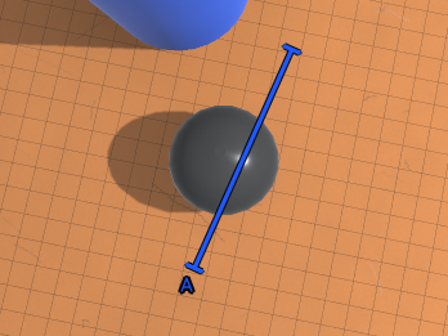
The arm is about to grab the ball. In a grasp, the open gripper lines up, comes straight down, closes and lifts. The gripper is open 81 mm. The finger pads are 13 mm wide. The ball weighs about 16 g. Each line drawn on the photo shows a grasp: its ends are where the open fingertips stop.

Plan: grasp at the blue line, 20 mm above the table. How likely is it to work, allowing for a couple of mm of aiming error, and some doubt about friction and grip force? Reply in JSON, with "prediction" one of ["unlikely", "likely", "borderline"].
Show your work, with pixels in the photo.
Open fingertips: (194, 268) and (291, 49)
Way in: clear.
The fingers overlap it by 17 mm from their tips.
Width at the pads: 36 mm
Once gripped, the pads press on it about 10° from head-on.
Weight: about 16 g
Center of mass: (224, 160), 6 mm horizontally from the middle of where it's gripped
The pads can hold that.
Answer: {"prediction": "likely"}
